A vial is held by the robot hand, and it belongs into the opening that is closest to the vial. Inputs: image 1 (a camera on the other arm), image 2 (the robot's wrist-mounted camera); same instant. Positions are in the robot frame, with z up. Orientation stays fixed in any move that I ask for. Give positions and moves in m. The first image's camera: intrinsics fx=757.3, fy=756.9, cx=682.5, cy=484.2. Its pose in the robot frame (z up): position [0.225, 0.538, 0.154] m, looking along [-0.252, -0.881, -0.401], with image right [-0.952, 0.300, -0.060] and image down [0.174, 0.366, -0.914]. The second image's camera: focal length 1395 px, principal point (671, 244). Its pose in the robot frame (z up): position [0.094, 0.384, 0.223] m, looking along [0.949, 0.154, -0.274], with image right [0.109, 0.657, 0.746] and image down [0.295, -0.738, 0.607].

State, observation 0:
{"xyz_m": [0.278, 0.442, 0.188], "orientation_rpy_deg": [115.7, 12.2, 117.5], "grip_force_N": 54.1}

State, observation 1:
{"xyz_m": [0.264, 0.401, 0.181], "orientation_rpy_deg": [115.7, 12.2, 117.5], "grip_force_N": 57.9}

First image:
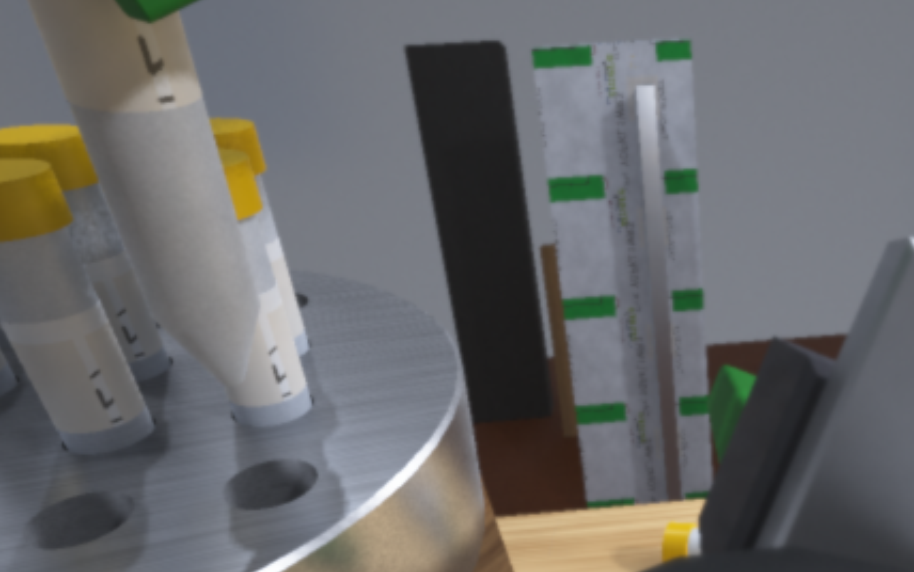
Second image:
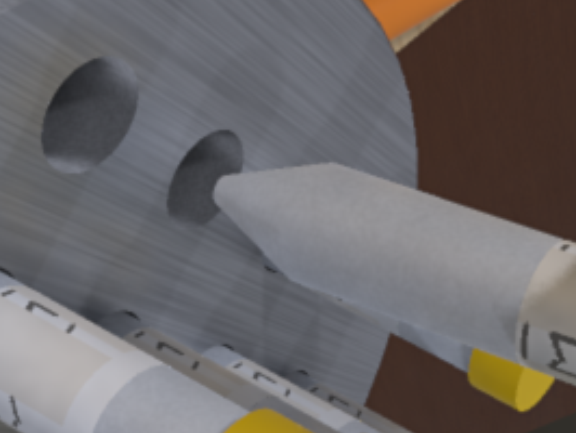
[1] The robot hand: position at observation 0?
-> [0.278, 0.442, 0.188]

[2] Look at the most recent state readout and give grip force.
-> 57.9 N

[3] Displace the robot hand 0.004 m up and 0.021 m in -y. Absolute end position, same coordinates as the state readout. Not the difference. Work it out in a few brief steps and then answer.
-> Now at [0.264, 0.401, 0.181]
Move by [0.000, -0.021, 0.004]
x: 0.264 + 0.000 = 0.264
y: 0.401 - 0.021 = 0.380
z: 0.181 + 0.004 = 0.185
Answer: [0.264, 0.380, 0.185]
